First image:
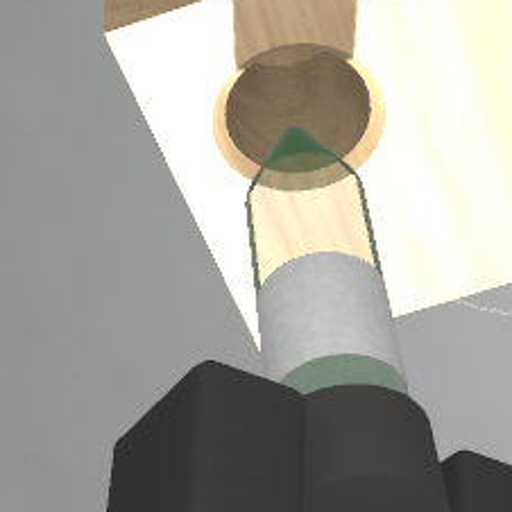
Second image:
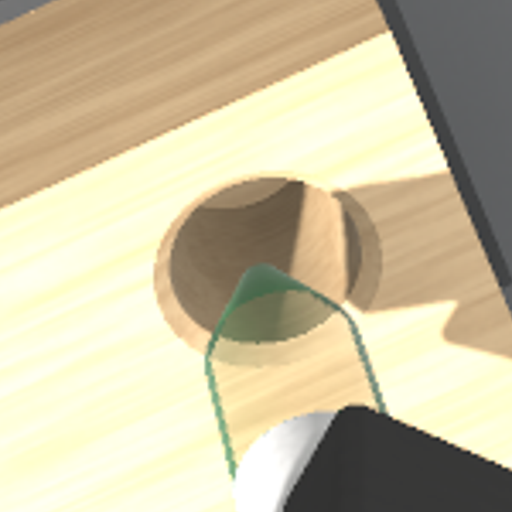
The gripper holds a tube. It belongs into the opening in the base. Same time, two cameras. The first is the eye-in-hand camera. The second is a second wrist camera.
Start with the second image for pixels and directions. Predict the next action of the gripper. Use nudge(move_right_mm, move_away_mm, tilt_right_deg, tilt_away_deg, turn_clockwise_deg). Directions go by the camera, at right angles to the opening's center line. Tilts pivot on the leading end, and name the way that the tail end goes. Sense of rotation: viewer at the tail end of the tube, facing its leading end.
nudge(0.7, 0.7, 0, 0, 0)
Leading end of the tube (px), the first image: (294, 138)
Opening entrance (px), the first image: (299, 121)
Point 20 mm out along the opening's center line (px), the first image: (323, 256)
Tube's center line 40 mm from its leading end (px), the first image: (347, 453)
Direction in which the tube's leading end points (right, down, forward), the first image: [-0.13, -0.73, 0.67]
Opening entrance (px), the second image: (269, 272)
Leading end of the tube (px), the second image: (261, 279)
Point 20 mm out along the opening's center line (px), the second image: (319, 439)
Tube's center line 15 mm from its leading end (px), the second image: (297, 403)
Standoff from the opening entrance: 1.7 mm
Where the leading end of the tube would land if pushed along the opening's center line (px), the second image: (257, 267)
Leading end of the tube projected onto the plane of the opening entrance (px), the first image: (293, 128)
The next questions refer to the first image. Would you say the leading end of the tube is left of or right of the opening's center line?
Left
